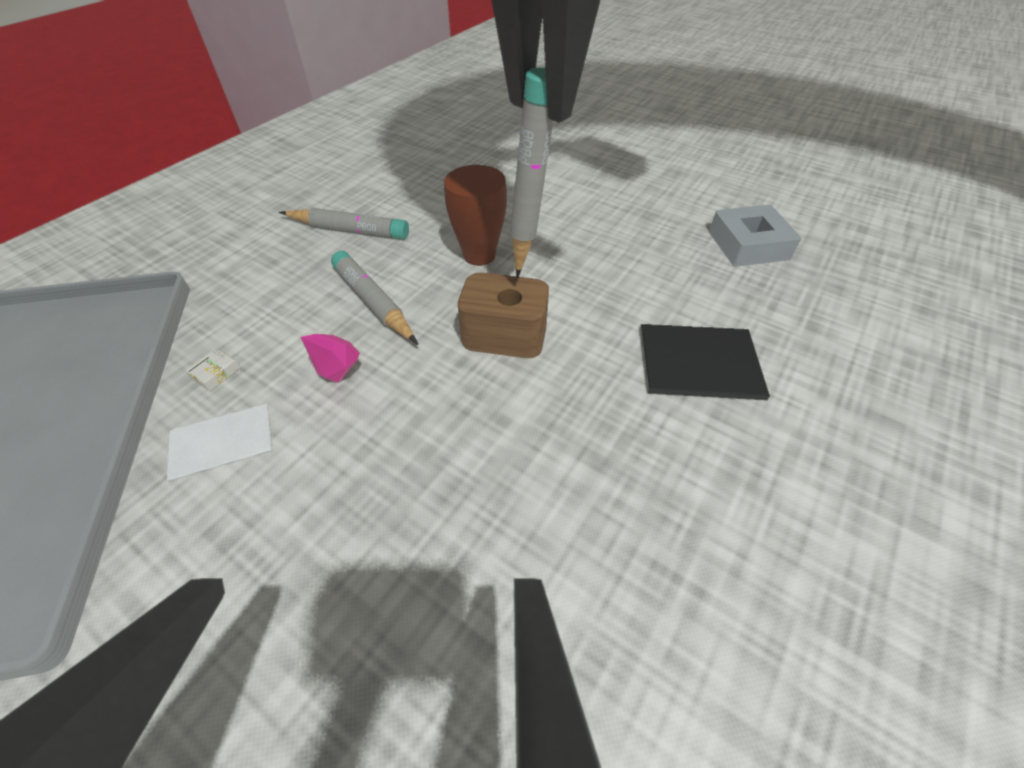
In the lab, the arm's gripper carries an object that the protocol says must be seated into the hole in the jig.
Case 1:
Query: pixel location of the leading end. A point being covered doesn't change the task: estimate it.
(517, 277)
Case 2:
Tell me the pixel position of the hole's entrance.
(509, 297)
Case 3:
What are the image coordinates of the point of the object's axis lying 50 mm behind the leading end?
(528, 191)
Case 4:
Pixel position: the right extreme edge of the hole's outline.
(522, 297)
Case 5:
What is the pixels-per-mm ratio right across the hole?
1.8
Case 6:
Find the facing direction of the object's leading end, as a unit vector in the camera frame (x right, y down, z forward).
[-0.08, 0.64, 0.76]
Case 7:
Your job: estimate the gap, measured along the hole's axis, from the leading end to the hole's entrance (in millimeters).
9.1 mm
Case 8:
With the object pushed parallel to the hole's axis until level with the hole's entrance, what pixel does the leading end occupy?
(517, 290)
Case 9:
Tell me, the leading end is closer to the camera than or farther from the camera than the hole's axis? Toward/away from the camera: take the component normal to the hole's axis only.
farther
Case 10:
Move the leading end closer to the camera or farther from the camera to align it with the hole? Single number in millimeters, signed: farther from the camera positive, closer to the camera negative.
-5.4
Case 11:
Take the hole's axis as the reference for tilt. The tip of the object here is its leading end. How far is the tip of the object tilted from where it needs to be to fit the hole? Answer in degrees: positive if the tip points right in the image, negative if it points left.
-5°
